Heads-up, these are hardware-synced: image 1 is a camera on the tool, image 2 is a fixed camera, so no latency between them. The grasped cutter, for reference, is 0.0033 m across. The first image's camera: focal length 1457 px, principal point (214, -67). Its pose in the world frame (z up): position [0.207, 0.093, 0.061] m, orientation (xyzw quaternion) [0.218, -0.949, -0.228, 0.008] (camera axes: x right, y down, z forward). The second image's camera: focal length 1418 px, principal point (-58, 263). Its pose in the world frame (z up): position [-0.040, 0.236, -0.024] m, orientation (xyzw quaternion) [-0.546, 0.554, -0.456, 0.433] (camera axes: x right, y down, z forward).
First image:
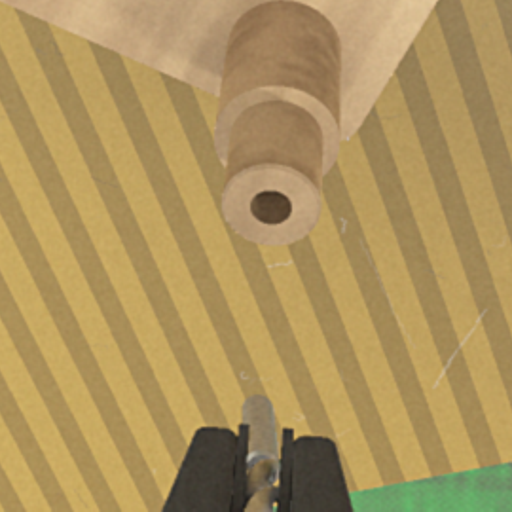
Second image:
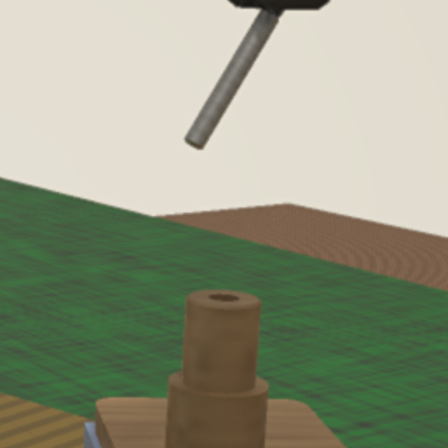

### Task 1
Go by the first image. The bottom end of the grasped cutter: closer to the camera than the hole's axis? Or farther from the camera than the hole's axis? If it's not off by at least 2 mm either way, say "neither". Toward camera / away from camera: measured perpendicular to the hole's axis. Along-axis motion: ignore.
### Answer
Farther

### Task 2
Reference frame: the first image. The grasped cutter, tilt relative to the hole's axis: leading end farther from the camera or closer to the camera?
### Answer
Farther

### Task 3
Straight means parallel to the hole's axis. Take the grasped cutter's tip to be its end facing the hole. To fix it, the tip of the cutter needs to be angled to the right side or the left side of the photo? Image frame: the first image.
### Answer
It needs to be angled to the right side.

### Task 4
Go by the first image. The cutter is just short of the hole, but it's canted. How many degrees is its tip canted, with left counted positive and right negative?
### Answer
+2°
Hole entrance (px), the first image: (271, 207)
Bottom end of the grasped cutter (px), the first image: (257, 410)
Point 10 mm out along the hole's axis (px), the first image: (266, 264)
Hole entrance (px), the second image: (223, 297)
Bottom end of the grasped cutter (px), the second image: (192, 145)
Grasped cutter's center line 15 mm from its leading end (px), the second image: (244, 58)
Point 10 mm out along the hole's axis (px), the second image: (227, 233)
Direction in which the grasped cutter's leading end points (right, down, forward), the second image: [-0.51, 0.86, 0.00]
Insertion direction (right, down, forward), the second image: [-0.02, 0.98, 0.21]
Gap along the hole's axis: 23.7 mm
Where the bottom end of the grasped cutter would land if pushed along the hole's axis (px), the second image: (183, 302)
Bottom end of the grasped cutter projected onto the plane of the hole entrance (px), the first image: (269, 260)
